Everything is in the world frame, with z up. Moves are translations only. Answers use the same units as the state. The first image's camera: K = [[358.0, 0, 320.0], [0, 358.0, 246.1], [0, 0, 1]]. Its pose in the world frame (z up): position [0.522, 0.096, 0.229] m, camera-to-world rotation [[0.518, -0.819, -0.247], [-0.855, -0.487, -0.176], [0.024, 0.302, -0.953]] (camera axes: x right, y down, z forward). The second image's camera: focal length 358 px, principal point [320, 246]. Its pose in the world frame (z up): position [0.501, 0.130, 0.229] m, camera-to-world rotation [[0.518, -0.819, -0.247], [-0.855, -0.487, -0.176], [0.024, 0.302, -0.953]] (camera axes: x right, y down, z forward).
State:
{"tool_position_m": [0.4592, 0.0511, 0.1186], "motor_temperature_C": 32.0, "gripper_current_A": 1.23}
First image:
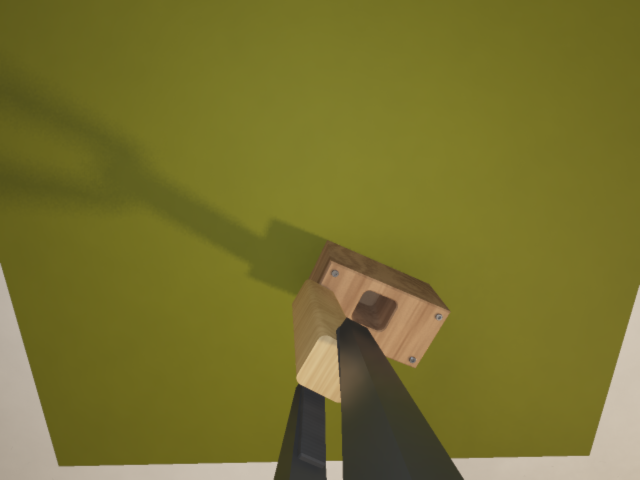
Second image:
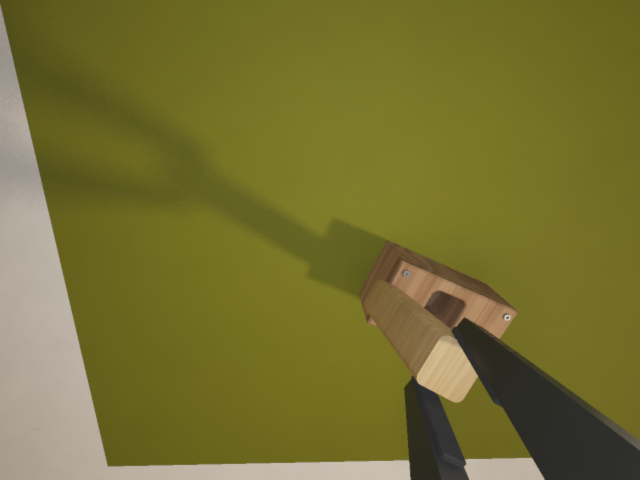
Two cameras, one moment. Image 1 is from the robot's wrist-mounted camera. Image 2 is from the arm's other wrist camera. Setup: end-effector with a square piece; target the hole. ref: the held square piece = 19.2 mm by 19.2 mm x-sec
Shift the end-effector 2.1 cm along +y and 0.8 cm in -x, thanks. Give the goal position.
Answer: [0.4512, 0.0721, 0.1186]
